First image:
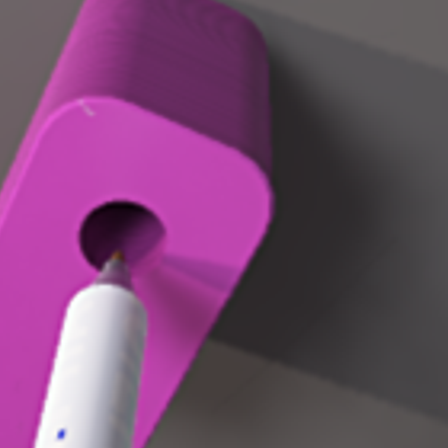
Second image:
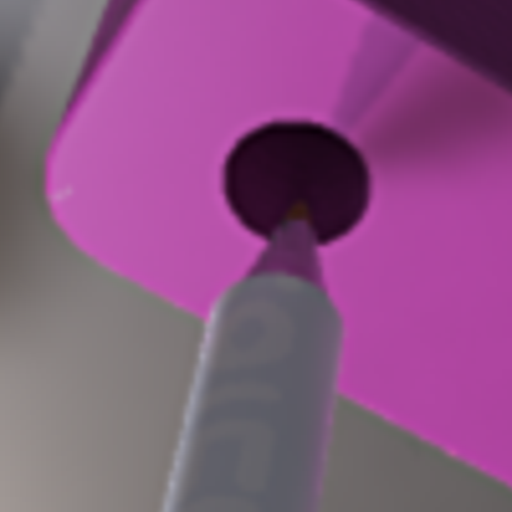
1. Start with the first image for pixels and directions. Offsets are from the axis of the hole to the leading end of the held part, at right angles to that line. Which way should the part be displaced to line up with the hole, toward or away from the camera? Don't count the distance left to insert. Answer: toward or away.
toward
